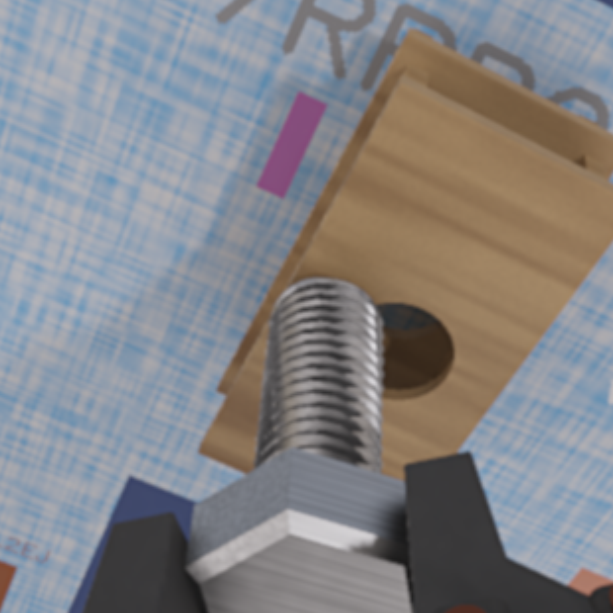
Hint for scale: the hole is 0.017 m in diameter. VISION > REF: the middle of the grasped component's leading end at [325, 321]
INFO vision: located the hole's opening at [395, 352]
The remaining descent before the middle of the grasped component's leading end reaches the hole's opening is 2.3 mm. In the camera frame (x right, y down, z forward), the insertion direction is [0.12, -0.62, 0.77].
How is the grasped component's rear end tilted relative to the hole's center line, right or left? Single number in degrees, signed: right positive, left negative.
4.8
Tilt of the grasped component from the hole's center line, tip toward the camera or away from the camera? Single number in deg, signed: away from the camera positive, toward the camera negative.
-2.3
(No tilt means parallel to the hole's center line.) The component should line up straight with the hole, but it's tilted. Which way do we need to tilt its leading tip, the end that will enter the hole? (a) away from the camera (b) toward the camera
a
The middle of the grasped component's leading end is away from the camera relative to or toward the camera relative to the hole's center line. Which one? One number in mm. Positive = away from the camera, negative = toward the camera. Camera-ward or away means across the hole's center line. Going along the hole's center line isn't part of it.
-5.0
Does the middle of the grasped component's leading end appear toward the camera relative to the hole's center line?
yes
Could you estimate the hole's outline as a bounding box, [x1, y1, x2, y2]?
[337, 302, 454, 399]
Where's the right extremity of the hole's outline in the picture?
[453, 361]
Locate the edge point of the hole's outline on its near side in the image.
[404, 303]
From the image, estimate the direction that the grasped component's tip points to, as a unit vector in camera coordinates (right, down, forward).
[0.04, -0.66, 0.75]
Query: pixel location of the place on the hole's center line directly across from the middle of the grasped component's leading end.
[394, 361]
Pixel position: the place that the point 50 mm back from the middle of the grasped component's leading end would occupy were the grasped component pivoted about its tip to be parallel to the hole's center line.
[275, 568]
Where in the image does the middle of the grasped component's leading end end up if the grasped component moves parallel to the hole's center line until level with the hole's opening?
[327, 312]
